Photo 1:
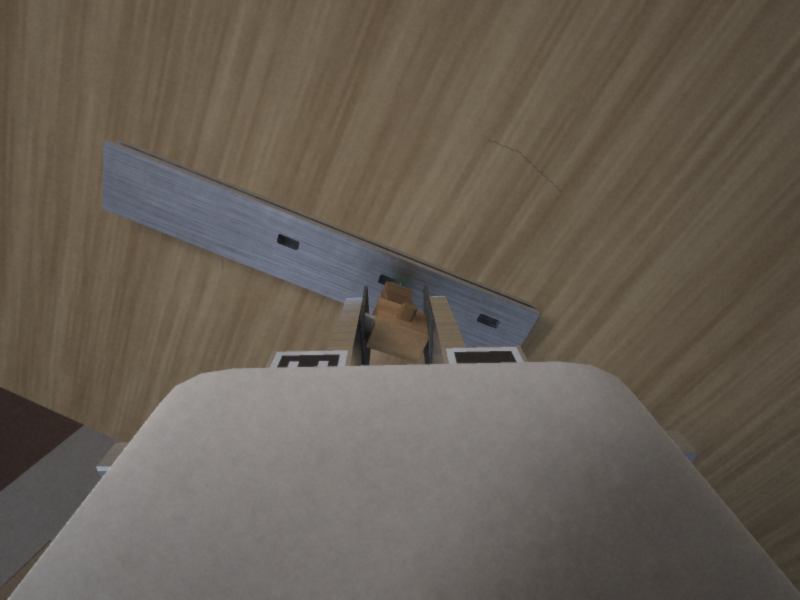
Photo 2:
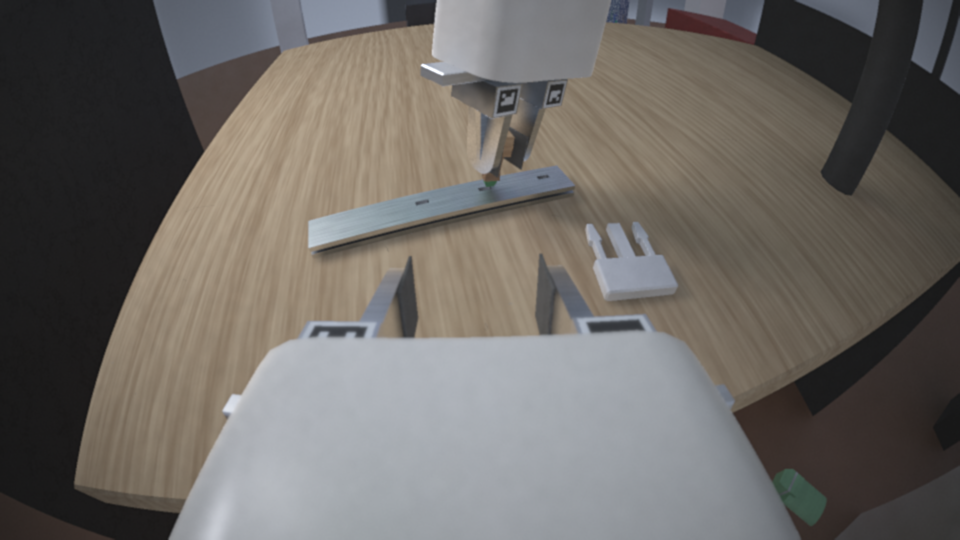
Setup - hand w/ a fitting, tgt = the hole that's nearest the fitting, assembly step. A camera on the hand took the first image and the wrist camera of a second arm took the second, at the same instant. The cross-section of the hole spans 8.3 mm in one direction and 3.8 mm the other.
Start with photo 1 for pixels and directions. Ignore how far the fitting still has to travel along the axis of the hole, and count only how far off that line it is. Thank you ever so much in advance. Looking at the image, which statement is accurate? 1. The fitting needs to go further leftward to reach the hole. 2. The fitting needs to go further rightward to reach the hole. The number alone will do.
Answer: 1

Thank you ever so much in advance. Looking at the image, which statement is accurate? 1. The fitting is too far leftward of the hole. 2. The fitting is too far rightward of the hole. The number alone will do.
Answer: 2

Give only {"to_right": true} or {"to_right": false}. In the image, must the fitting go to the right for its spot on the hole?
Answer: {"to_right": false}

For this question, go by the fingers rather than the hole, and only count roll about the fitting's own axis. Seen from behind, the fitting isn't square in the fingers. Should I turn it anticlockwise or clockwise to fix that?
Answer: anticlockwise

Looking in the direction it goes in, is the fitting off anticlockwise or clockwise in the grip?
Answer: clockwise

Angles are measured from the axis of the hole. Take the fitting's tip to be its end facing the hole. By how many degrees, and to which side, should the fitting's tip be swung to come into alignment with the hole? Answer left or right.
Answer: 9 degrees, right

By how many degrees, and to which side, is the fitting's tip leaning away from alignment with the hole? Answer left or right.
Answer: 9 degrees, left
